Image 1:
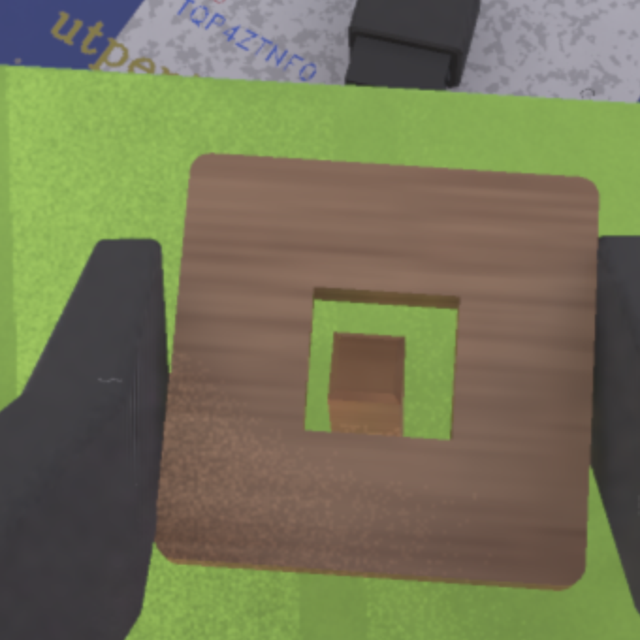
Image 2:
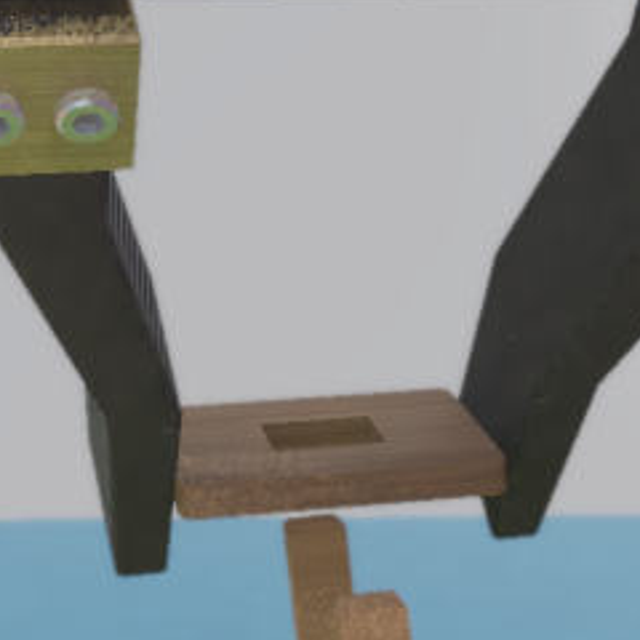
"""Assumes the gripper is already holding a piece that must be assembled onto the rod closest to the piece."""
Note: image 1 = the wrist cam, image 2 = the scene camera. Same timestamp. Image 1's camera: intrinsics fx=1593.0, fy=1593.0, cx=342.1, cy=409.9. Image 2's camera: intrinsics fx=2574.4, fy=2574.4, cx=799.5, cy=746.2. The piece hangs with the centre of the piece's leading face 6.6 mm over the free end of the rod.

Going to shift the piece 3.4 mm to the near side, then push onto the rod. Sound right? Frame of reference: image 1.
Not yet. That move goes the wrong way. Swing the piece's tail end 6 degrees to the far side, pivoting on its lower end. Shift the piece 3.4 mm to the far side. Then slide it straight on.
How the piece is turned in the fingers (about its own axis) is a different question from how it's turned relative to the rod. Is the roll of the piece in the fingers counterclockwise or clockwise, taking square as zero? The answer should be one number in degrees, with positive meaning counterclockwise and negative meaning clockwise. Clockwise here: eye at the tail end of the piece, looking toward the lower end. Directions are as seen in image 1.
-5
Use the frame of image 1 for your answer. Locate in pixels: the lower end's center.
x=381, y=374
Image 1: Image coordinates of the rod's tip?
x=366, y=365
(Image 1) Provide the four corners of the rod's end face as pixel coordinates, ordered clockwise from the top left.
x=340, y=336, x=397, y=340, x=393, y=394, x=335, y=390
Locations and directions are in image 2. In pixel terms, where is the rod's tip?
x=313, y=519
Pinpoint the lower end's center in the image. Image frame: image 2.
x=324, y=467
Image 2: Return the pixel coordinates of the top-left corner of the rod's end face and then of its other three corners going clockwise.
x=288, y=517, x=333, y=512, x=338, y=520, x=293, y=525
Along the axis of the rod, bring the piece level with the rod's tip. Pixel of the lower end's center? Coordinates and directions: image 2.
x=330, y=522
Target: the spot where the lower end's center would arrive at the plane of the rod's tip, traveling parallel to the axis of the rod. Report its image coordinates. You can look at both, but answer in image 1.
x=381, y=398
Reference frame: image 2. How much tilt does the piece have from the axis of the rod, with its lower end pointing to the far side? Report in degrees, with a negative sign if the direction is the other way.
+6
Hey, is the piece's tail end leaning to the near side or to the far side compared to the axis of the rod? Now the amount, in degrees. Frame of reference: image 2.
near side, 6 degrees
